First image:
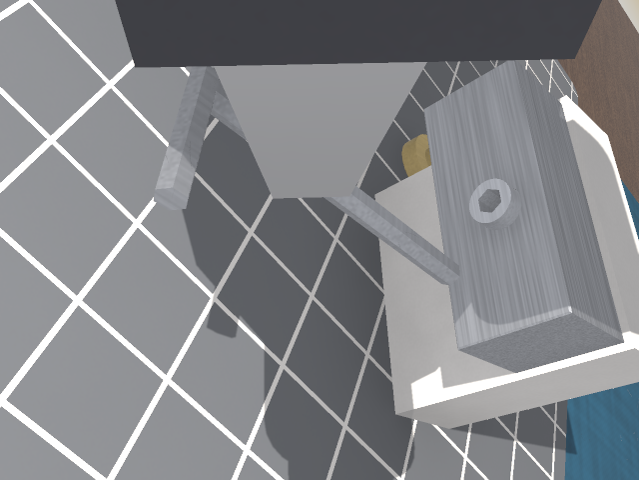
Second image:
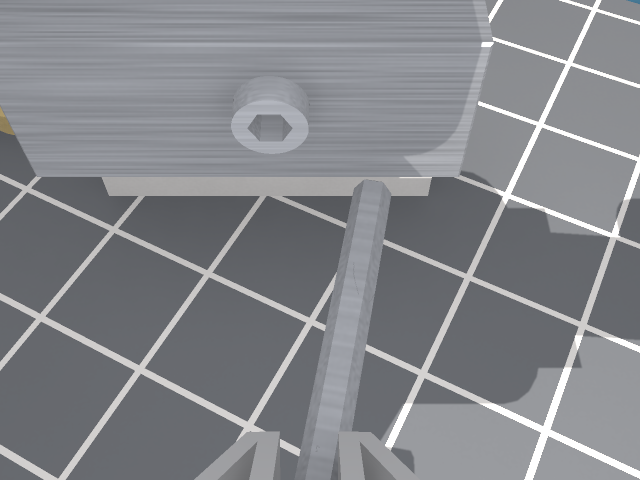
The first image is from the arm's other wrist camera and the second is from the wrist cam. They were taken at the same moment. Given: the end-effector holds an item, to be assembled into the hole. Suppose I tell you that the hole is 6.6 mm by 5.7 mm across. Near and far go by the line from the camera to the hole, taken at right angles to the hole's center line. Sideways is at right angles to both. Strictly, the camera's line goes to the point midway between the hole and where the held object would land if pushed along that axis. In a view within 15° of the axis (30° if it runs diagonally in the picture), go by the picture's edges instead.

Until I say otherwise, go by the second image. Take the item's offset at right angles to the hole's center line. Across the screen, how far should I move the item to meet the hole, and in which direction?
15.6 mm to the left

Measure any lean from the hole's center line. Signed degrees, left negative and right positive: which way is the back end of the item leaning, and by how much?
-11°

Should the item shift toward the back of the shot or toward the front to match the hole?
Toward the front

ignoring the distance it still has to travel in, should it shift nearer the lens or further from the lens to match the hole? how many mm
nearer the lens, 12.4 mm
